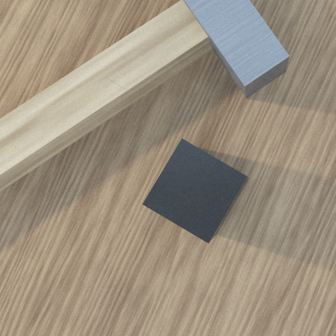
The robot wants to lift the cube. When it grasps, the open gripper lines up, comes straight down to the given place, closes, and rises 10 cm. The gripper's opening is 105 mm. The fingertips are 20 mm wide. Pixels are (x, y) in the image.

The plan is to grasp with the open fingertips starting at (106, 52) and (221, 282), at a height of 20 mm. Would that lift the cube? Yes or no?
Yes
